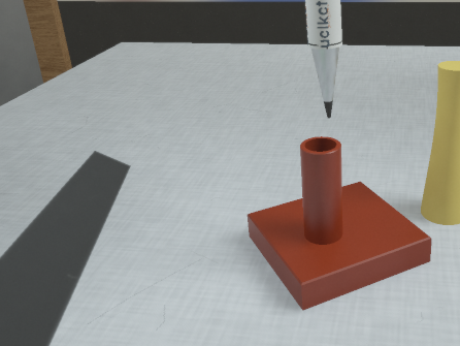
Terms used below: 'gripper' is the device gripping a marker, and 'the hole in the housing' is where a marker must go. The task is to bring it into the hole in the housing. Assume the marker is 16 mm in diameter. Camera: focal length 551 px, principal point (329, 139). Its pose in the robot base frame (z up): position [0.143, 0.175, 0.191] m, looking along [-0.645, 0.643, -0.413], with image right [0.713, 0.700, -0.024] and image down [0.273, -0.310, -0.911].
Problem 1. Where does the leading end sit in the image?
(329, 117)
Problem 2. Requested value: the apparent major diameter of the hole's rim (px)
32
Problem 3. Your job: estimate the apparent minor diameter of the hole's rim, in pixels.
13
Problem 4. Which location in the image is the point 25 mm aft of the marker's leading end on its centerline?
(326, 68)
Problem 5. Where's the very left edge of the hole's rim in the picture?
(304, 145)
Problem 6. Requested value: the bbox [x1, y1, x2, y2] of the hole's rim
[304, 138, 336, 151]
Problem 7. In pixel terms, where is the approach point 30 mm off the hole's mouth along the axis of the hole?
(318, 89)
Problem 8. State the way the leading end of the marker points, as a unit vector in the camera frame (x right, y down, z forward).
[0.05, 0.92, 0.38]
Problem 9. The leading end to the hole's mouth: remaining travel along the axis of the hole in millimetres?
17.1 mm
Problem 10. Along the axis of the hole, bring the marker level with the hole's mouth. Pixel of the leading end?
(329, 148)
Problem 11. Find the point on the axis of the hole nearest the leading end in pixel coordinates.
(319, 113)
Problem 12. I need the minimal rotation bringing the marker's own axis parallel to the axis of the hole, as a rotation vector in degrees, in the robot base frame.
[0, 3, 0]
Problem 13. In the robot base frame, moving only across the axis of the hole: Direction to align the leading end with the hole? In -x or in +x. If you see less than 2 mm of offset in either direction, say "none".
-x
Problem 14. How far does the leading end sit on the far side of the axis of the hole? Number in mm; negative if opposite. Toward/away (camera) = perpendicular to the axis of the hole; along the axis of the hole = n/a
-5.4
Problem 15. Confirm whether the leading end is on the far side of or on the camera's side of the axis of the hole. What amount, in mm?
5.4 mm to the camera's side
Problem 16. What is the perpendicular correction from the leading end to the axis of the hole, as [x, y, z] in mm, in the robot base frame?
[-7.1, 0.4, 0.0]
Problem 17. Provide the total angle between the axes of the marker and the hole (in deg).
3
